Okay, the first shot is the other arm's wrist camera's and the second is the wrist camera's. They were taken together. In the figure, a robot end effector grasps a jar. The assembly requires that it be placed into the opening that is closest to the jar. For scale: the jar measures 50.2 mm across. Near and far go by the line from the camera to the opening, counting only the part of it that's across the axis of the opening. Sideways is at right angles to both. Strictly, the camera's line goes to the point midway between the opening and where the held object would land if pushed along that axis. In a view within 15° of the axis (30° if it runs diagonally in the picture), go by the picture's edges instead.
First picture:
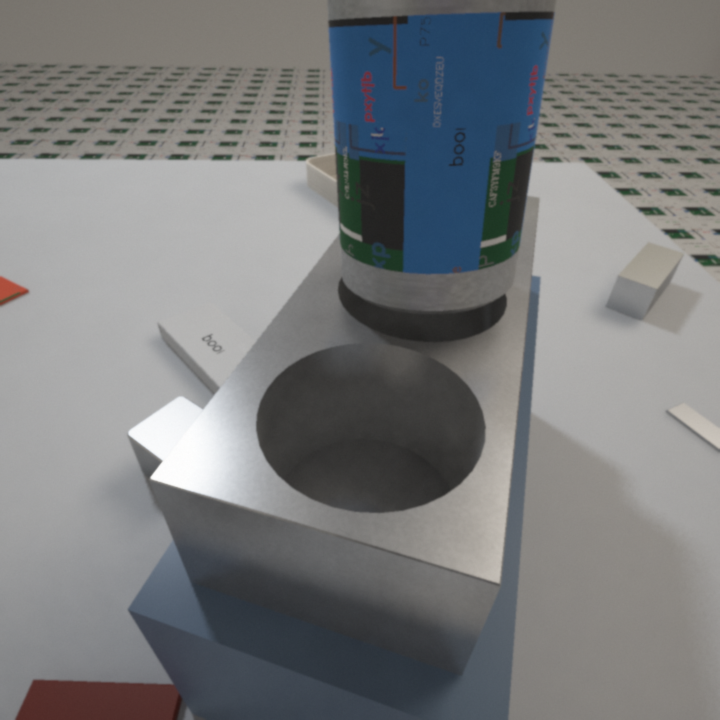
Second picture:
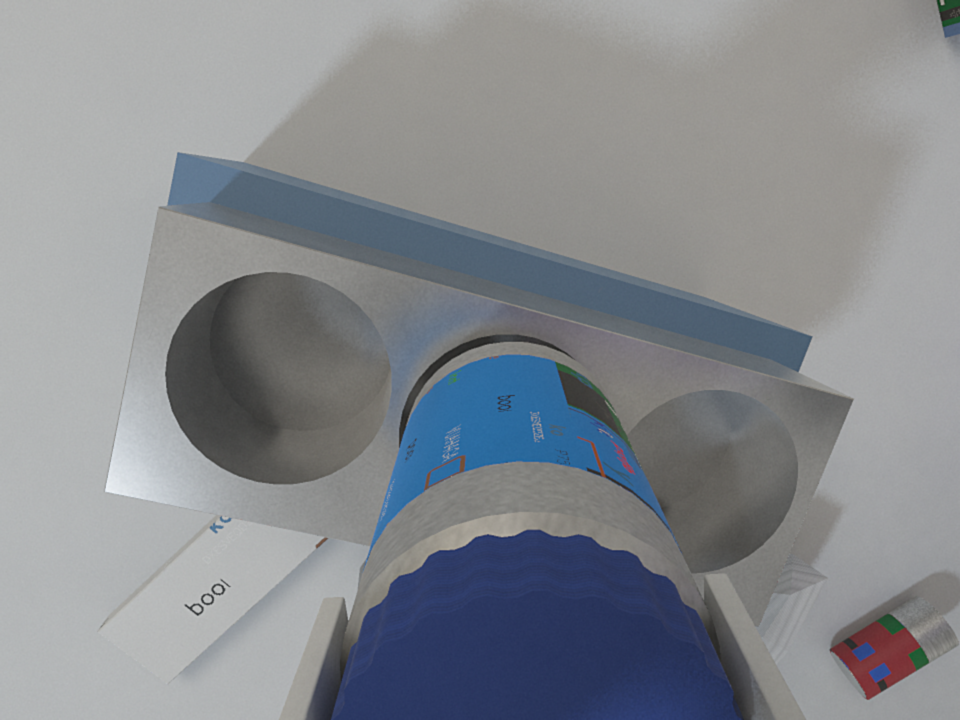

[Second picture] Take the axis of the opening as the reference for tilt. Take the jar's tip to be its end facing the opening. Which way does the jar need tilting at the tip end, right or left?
Left

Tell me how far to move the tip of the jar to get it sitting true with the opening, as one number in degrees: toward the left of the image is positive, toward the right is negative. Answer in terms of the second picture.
8°

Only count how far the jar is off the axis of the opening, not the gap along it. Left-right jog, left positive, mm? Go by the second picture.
1 mm

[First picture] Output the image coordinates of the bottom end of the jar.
[426, 277]

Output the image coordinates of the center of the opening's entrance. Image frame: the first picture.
[421, 290]

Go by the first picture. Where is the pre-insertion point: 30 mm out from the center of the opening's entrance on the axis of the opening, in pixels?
[433, 194]

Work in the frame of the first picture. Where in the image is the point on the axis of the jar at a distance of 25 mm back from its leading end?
[430, 192]

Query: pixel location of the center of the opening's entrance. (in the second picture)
[503, 436]

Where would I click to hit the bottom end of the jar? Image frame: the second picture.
[511, 440]

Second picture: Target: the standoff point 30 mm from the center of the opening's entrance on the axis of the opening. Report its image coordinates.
[524, 486]

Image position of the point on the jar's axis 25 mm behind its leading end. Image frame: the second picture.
[515, 489]

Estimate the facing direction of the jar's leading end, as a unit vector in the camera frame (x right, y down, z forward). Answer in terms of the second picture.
[0.01, -0.30, 0.96]

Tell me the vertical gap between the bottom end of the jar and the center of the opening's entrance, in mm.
5

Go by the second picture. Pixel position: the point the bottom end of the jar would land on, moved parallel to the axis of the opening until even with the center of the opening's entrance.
[508, 433]

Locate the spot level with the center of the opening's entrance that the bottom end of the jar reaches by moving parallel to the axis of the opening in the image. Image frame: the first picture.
[424, 292]

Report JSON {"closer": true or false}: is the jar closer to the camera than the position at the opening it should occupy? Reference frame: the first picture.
{"closer": true}

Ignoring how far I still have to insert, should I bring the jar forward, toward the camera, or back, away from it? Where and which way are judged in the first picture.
I should bring it back.
